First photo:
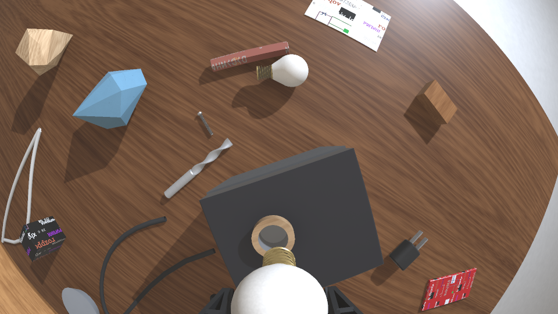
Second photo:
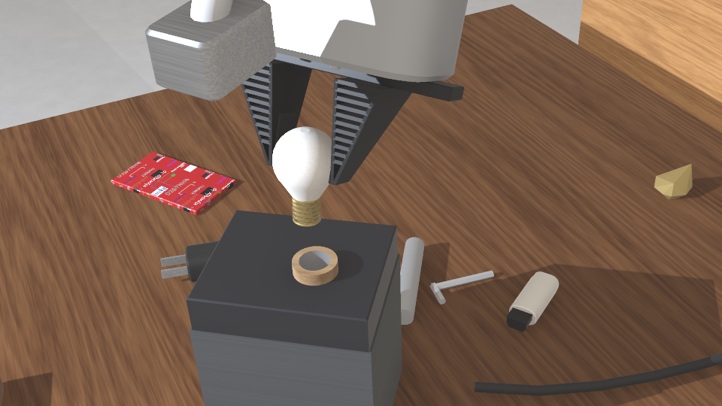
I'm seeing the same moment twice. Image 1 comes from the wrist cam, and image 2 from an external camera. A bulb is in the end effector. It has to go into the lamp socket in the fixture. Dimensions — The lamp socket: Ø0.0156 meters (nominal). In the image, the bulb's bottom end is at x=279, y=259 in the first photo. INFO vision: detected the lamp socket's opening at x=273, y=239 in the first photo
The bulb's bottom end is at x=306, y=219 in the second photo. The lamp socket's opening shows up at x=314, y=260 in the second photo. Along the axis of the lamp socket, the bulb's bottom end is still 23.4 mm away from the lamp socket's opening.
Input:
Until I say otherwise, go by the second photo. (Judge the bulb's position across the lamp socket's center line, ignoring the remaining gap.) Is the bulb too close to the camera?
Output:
No.

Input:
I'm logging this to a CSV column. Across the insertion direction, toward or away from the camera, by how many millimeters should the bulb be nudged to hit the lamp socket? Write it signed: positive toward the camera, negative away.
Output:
2.2

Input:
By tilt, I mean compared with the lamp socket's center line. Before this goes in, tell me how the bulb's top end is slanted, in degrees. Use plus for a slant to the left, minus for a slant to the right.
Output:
-4°

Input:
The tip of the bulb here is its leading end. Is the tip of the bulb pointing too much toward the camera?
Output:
Yes

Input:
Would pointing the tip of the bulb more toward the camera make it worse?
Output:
Yes

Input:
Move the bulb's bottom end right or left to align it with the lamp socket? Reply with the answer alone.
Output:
Right

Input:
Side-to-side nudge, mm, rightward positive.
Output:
1.9 mm
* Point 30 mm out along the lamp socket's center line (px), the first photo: x=272, y=265
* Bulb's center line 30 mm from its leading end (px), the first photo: x=279, y=306
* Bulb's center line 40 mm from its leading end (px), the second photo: x=305, y=144
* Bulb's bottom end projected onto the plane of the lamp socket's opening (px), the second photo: x=310, y=258
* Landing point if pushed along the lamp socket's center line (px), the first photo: x=278, y=240
